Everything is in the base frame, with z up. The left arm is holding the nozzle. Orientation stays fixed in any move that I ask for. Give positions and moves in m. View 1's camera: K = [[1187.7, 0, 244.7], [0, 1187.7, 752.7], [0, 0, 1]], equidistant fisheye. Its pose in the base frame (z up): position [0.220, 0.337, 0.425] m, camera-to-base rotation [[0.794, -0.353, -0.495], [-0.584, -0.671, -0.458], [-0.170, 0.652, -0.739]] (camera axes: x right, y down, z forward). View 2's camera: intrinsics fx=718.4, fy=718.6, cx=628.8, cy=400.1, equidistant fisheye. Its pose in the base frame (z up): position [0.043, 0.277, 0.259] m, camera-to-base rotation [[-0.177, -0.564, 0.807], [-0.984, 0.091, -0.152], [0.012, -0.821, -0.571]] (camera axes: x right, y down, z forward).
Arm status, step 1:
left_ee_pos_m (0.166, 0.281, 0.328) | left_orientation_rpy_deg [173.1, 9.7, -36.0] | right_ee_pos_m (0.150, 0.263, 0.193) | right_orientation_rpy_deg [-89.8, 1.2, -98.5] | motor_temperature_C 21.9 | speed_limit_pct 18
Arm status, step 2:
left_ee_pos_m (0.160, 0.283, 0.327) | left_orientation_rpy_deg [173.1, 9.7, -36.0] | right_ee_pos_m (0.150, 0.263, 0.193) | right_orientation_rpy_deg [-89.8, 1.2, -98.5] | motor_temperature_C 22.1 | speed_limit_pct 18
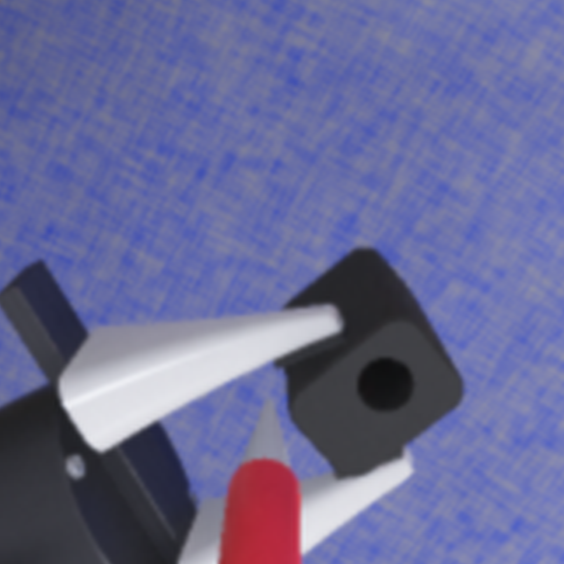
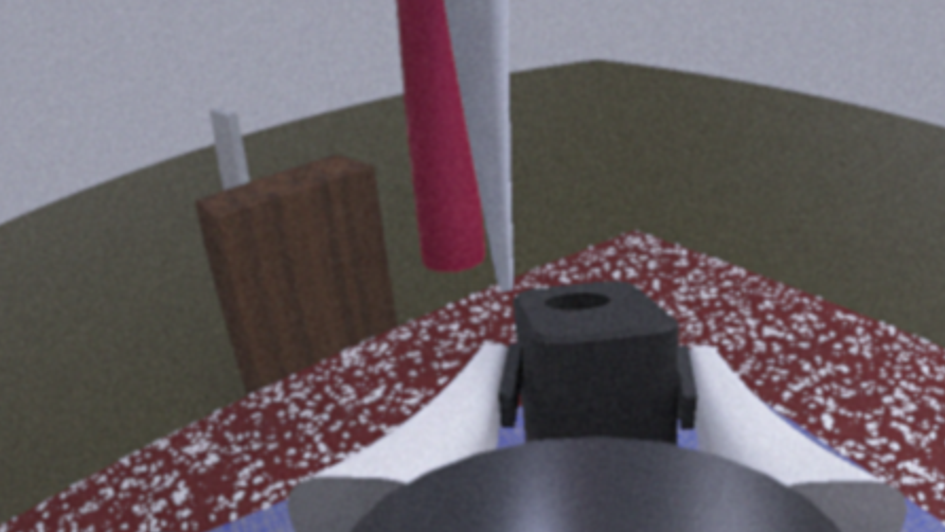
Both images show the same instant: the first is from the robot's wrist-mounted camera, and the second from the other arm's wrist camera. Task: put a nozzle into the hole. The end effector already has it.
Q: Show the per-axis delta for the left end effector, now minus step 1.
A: (-0.006, 0.002, -0.001)
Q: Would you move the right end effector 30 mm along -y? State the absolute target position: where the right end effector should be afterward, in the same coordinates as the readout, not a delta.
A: (0.150, 0.233, 0.193)
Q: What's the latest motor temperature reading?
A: 22.1 C
